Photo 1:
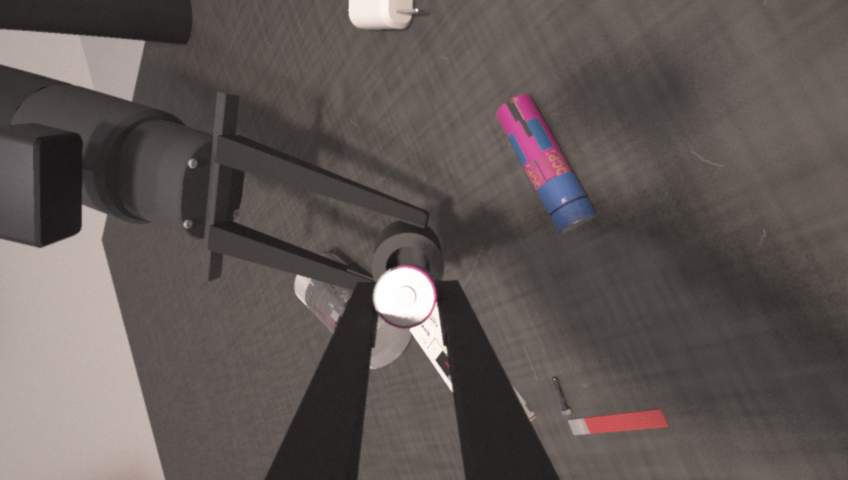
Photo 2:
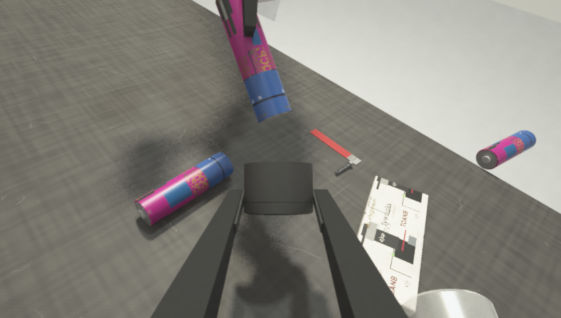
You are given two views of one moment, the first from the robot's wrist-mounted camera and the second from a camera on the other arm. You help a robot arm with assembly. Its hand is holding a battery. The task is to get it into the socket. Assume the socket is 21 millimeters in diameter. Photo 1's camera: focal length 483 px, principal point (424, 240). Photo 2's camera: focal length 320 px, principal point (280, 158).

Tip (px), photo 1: (413, 286)
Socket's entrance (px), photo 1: (407, 267)
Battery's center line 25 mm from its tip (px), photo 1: (410, 289)
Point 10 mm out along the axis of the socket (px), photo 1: (408, 275)
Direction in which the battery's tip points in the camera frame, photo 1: [0.01, 0.05, 1.00]
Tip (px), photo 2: (275, 117)
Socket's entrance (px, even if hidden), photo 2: (278, 164)
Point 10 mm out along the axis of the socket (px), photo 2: (278, 144)
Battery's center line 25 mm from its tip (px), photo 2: (258, 71)
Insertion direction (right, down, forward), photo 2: [0.00, 0.99, -0.10]
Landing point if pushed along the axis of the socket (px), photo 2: (275, 164)
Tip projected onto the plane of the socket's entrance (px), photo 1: (412, 265)
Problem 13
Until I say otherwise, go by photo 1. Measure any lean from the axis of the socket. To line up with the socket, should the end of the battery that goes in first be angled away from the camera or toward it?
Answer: toward
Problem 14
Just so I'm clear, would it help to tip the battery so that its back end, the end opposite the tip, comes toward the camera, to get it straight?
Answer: No
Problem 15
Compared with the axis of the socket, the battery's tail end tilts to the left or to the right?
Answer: Left
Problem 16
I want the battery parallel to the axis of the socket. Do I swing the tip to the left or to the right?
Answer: Left
